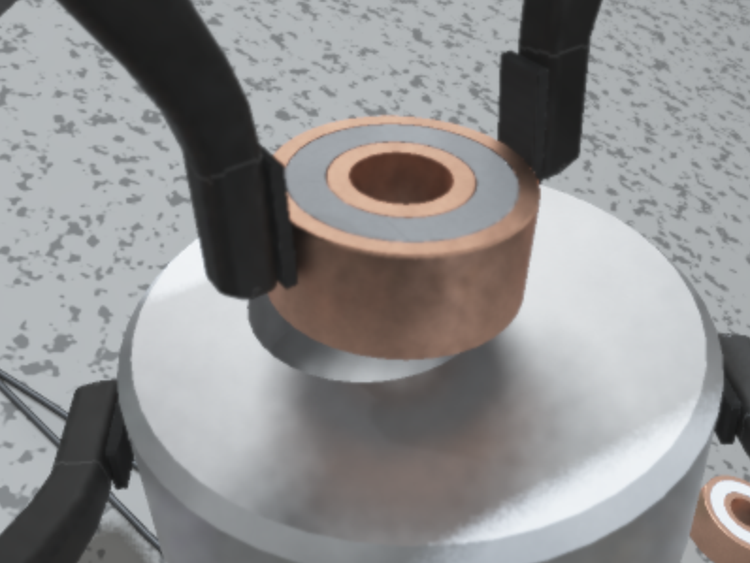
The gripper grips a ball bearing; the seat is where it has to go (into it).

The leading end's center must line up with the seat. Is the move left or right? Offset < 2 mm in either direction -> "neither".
Left
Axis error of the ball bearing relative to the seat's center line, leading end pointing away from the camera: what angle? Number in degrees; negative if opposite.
-2
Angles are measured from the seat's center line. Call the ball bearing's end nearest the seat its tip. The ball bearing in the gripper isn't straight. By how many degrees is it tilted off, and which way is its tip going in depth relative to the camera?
2°, tip toward the camera
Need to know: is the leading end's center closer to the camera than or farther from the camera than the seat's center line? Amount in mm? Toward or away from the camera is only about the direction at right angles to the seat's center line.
5.2 mm closer
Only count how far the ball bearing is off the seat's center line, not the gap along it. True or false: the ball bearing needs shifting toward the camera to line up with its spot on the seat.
False
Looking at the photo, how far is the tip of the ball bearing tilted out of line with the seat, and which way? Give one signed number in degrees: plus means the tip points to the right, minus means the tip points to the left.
-5°
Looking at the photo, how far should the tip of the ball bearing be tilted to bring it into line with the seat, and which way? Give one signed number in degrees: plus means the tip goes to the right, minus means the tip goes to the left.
5°
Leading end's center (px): [393, 275]
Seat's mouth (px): [367, 297]
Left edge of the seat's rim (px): [247, 303]
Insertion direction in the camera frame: [0.08, 0.80, 0.60]
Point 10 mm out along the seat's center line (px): [364, 237]
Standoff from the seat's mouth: 7.6 mm
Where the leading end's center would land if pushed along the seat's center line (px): [395, 321]
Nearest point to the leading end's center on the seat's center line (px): [365, 252]
